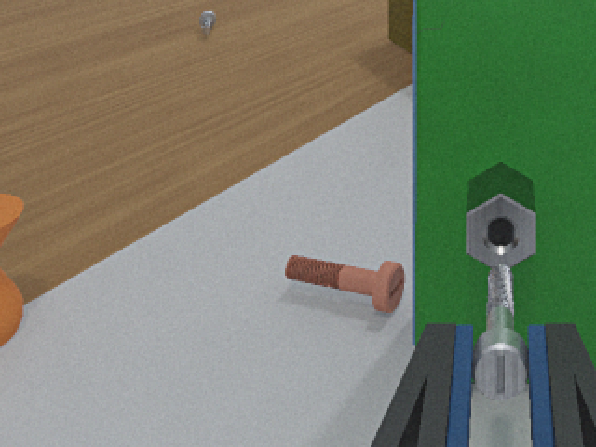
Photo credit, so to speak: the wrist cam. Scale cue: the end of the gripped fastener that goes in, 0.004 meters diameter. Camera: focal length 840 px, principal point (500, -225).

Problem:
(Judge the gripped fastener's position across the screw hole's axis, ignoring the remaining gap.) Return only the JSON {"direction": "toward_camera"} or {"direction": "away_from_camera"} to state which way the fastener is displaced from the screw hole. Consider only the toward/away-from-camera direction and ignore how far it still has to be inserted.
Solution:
{"direction": "away_from_camera"}
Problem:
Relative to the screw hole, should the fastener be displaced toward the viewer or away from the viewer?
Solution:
Toward the viewer
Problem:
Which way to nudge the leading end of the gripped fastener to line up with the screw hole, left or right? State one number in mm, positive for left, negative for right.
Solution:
0
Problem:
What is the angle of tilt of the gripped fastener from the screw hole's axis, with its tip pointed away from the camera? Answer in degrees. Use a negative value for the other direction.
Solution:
-1.2
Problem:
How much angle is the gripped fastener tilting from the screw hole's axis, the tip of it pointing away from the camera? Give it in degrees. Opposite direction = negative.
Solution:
-1.2
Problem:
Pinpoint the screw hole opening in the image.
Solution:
(500, 234)
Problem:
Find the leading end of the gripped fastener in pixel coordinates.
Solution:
(500, 276)
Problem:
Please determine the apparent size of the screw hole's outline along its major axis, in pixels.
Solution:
29 px
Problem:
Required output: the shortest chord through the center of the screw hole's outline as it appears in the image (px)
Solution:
29 px
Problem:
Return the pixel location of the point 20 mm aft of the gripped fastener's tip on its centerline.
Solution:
(500, 364)
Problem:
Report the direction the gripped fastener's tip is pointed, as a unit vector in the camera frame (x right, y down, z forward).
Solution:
[0.00, 0.00, 1.00]
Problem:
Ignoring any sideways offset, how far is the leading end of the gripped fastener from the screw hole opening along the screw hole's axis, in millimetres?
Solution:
11 mm
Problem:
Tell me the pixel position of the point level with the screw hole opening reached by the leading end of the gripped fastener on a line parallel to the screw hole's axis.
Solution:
(500, 240)
